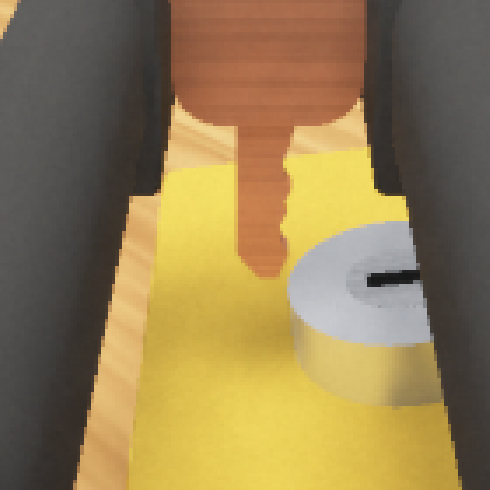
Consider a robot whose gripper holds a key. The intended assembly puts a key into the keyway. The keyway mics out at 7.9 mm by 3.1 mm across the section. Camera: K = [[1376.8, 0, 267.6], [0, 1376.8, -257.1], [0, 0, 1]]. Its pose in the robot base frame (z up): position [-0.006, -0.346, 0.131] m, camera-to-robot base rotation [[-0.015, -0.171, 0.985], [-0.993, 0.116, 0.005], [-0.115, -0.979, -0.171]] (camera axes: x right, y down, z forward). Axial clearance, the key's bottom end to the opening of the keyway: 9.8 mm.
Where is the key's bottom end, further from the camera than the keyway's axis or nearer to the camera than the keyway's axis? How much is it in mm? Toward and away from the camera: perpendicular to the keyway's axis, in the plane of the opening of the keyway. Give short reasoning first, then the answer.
Leading end at (268,271), keyway at (397,277)
Gap along the axis ≈ 9.8 mm
Pushed straight in, it lands at (277,346)
Its miss has a component of 54.6 px nearer to the camera
Scale that way ≈ 4.72 px/mm
Offset = 54.6 / 4.72 = 11.6 mm
So: 11.6 mm nearer
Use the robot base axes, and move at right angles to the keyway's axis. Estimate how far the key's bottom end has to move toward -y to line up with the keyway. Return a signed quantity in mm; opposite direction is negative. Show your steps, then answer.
Move to the right ≈ 15.7 mm, along [0.00, -1.00, 0.00]
Move further from the camera ≈ 11.6 mm, along [1.00, 0.00, 0.00]
y: 15.7 × -1.0 + 11.6 × 0.0 = -15.7 mm
So: 15.7
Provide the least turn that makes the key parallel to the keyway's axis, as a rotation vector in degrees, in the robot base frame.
[-7, 0, 0]
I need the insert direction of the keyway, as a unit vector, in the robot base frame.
[0.00, 0.00, -1.00]
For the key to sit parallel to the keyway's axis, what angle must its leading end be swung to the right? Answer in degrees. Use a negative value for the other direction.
7
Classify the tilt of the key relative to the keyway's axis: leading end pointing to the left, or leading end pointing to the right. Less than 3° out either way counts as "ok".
left
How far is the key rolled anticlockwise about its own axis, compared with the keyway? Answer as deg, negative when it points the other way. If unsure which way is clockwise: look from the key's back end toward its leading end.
-1
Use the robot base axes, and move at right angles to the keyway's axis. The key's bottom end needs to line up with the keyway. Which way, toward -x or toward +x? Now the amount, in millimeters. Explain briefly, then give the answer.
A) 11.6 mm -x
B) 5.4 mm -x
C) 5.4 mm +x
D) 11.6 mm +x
Move to the right ≈ 15.7 mm, along [0.00, -1.00, 0.00]
Move further from the camera ≈ 11.6 mm, along [1.00, 0.00, 0.00]
x: 15.7 × 0.0 + 11.6 × 1.0 = 11.6 mm
So: D
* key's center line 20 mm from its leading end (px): (268,111)
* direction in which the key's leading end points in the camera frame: [0.00, 0.98, 0.17]
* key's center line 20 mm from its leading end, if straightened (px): (248,112)
